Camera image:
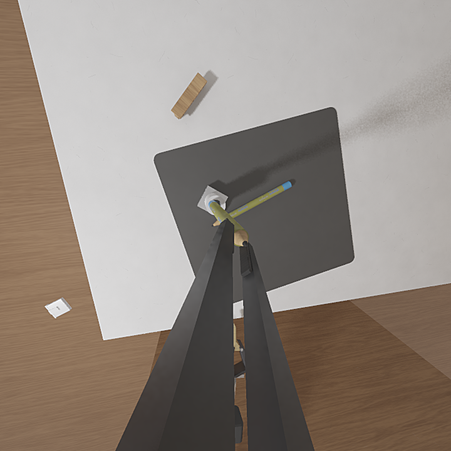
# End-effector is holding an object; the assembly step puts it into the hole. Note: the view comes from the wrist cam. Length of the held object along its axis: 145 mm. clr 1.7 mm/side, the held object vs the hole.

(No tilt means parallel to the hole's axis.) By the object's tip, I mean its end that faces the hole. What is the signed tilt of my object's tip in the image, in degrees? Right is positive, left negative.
-3.2°
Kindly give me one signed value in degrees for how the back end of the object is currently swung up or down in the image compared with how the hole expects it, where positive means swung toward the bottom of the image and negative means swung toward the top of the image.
+2.5°
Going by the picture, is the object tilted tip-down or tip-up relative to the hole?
tip-up
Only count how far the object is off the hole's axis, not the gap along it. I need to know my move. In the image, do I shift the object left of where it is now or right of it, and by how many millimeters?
Right of it, 4.3 mm
